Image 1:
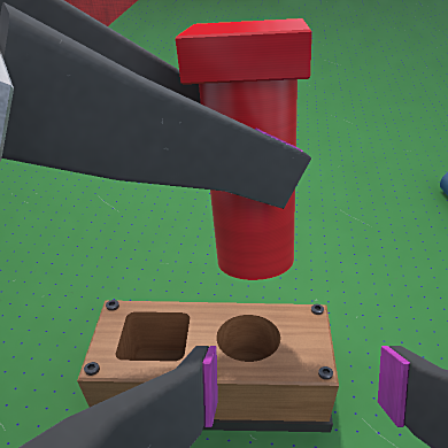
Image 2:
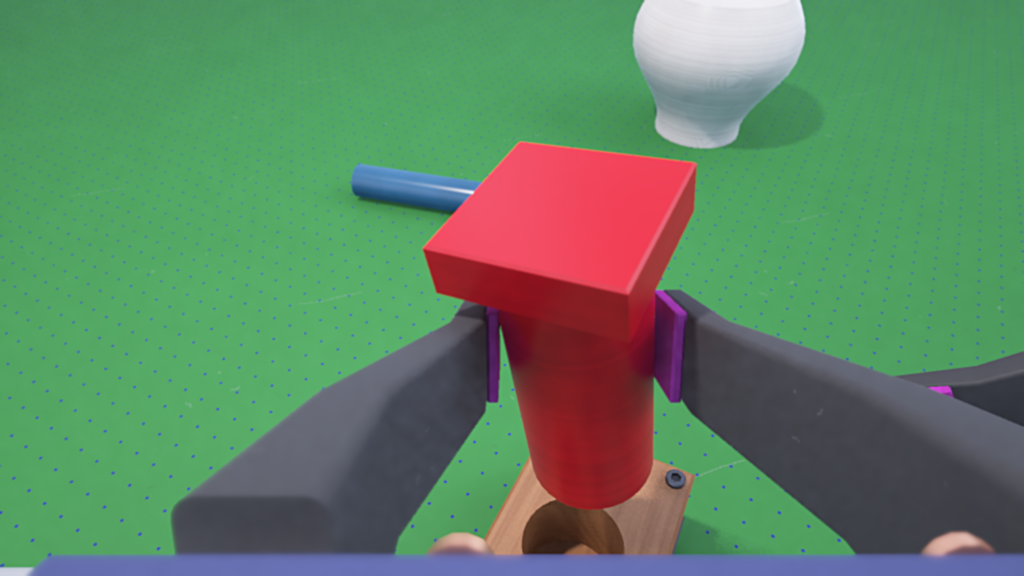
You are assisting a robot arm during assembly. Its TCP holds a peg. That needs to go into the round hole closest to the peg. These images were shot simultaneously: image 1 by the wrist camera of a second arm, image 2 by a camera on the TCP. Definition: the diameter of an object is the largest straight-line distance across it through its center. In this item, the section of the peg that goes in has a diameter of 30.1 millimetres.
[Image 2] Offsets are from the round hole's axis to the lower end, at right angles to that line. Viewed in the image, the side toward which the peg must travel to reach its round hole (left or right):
Left
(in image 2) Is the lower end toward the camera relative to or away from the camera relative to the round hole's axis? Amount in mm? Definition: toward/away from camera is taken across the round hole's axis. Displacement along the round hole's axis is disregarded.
2.0 mm away
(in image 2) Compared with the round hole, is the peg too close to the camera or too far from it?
Too far
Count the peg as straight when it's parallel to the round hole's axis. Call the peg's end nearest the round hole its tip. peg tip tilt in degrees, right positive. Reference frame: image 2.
8.3
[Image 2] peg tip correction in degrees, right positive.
-8.3
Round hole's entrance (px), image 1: (248, 337)
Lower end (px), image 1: (255, 259)
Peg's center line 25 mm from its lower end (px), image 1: (253, 197)
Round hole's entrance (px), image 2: (572, 544)
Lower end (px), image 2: (591, 453)
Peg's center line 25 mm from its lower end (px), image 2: (584, 389)
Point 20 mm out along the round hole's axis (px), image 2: (577, 511)
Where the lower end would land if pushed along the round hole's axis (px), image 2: (578, 539)
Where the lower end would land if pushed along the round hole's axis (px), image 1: (253, 338)
